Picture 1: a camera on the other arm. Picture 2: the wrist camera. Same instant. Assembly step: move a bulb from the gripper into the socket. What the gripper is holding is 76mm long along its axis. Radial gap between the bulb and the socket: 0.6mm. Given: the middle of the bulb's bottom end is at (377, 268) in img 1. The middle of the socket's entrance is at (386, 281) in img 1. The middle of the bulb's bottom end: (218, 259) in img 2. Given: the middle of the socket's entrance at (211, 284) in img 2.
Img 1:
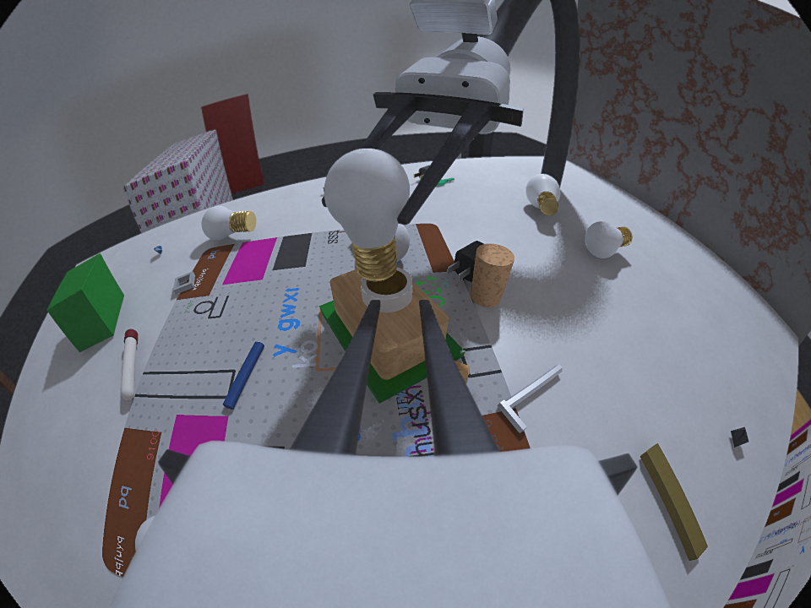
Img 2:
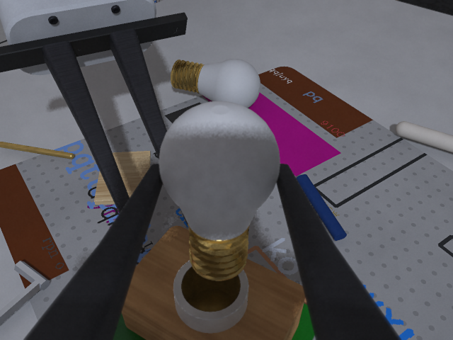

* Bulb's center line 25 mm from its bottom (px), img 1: (372, 235)
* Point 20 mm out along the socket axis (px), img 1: (385, 256)
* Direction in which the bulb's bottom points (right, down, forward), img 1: [0.04, 0.67, 0.74]
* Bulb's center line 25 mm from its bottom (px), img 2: (218, 218)
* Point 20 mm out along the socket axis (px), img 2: (210, 258)
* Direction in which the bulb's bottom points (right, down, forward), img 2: [-0.02, 0.79, 0.61]
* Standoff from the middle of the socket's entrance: 12.7 mm
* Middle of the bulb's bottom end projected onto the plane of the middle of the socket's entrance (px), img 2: (218, 275)
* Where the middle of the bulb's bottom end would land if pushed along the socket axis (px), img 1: (378, 284)

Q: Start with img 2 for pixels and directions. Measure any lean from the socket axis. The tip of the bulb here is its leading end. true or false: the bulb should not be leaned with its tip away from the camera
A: false

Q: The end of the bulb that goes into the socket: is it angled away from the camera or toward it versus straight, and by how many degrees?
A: Toward the camera, 5°

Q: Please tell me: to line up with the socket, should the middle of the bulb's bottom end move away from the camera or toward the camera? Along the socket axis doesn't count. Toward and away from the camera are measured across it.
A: Toward

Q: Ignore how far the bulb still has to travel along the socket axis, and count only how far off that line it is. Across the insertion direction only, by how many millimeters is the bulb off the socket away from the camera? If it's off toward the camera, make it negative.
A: +4.9 mm

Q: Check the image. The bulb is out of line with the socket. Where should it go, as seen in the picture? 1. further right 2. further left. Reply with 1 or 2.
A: 2

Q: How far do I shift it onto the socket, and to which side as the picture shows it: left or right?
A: 3.6 mm to the left

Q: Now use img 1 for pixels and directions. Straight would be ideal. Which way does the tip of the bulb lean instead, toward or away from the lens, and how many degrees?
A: Away from the lens, 4°

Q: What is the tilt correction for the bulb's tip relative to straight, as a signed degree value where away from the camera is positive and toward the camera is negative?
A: -4°
